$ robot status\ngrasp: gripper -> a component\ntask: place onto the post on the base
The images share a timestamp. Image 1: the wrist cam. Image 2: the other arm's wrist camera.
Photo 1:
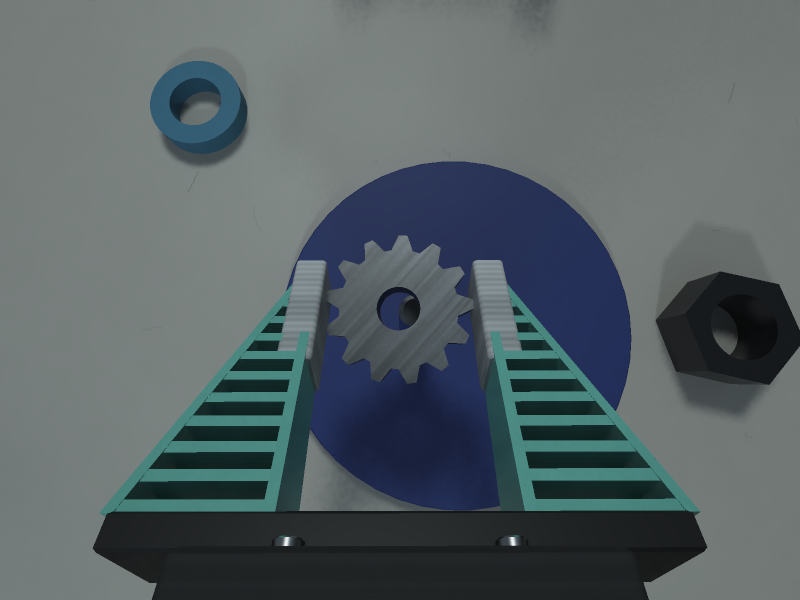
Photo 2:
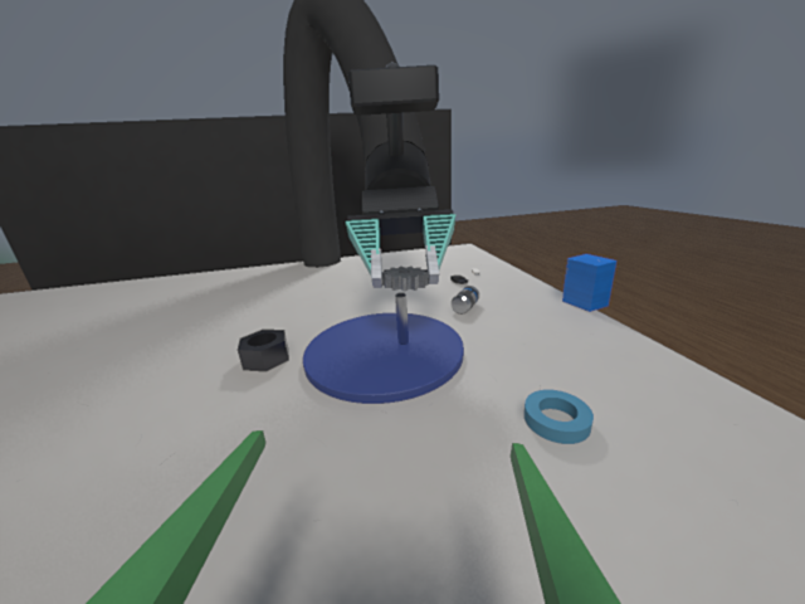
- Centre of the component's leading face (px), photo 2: (405, 284)
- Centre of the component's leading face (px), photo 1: (400, 312)
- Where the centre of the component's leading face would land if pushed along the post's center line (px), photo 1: (400, 315)
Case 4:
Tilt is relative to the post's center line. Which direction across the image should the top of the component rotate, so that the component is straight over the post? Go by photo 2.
Left
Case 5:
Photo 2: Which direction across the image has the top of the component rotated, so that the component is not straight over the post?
Right
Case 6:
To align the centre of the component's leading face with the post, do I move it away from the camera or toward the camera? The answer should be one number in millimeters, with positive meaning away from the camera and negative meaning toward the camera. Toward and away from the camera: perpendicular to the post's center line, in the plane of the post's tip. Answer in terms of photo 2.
-2
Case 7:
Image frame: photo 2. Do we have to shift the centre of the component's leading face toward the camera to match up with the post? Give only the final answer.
Yes
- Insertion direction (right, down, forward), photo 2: [0.06, 0.92, 0.38]
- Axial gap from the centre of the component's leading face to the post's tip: 8 mm
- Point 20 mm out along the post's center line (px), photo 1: (417, 299)
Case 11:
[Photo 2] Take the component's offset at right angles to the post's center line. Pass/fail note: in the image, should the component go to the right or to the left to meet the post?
To the left
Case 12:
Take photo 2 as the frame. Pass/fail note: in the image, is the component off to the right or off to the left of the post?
Off to the right
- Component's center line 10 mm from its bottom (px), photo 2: (405, 272)
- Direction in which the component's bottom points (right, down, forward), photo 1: [0.05, 0.11, 0.99]
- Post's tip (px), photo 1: (415, 310)
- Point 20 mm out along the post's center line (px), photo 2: (399, 270)
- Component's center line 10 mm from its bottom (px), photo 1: (398, 308)
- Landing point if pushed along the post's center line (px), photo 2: (405, 292)
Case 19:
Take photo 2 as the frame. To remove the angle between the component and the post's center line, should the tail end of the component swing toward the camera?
Yes
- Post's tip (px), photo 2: (400, 293)
